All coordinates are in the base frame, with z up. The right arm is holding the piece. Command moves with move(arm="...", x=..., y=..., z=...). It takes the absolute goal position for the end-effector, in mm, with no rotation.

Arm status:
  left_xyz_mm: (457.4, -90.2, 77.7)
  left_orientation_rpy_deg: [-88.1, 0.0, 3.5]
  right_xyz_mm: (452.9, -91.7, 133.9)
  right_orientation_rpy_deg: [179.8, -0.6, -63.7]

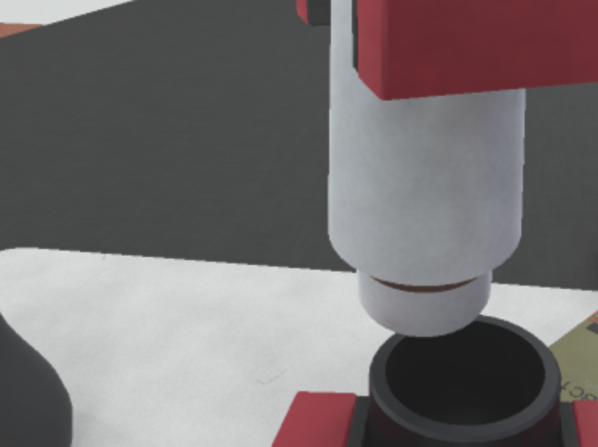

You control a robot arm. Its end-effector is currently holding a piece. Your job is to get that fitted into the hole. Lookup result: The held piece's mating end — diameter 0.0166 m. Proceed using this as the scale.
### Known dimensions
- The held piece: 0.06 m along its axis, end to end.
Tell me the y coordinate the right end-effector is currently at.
-91.7
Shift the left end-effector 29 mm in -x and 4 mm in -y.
move(arm="left", x=428.4, y=-94.2, z=77.7)
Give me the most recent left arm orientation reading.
[-88.1, 0.0, 3.5]
